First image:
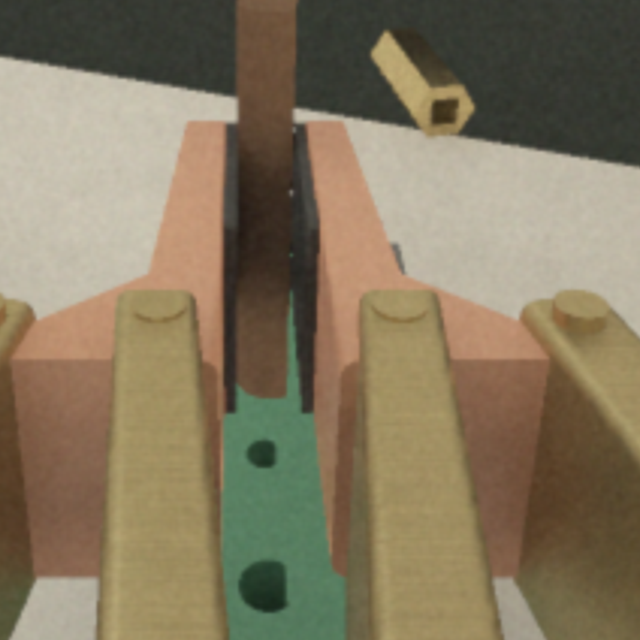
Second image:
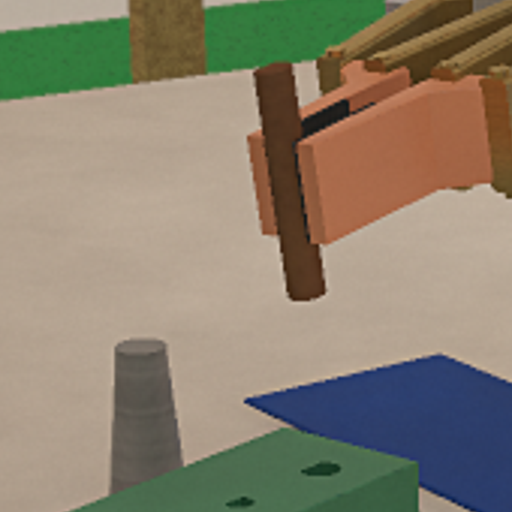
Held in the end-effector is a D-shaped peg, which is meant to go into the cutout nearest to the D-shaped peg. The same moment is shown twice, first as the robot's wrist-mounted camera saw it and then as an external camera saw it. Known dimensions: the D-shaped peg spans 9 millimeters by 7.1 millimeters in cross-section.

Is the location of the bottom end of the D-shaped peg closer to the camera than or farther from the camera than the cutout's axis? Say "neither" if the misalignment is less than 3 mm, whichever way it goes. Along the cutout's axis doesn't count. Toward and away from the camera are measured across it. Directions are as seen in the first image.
neither
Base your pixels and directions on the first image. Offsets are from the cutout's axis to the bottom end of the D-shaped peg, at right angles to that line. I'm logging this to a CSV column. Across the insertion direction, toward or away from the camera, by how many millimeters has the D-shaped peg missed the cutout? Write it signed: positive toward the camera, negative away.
-2.0
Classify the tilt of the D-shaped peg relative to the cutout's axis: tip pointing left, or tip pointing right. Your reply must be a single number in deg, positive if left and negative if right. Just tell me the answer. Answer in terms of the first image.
+1
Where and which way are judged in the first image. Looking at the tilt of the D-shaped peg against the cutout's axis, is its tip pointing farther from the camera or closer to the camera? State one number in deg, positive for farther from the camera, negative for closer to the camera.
-8
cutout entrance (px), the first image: (268, 585)
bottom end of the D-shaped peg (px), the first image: (269, 379)
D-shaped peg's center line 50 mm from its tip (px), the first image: (274, 35)
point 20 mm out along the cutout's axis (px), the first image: (267, 502)
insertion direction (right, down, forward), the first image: [0.03, 0.84, 0.54]
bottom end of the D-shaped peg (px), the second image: (306, 293)
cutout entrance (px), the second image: (320, 469)
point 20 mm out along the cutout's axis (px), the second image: (317, 388)
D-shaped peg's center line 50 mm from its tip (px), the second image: (275, 85)
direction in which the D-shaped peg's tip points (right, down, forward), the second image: [0.13, 0.91, 0.39]
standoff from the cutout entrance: 43.2 mm
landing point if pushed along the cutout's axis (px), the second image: (312, 471)
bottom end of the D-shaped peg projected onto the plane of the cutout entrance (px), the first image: (271, 574)
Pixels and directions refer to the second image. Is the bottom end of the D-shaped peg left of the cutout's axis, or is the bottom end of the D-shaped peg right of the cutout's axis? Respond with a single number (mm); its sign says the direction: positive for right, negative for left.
-1.8
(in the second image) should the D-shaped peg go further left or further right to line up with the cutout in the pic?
further right
